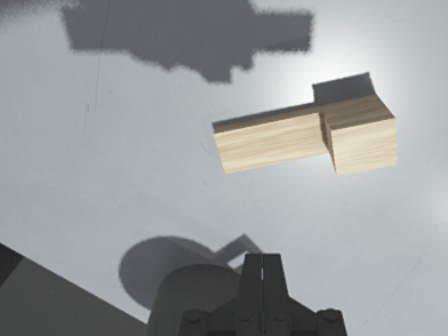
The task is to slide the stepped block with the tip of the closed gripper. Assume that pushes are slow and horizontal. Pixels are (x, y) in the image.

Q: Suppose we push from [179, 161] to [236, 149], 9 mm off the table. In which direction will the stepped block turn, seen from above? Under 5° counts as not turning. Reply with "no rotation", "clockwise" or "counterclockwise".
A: no rotation
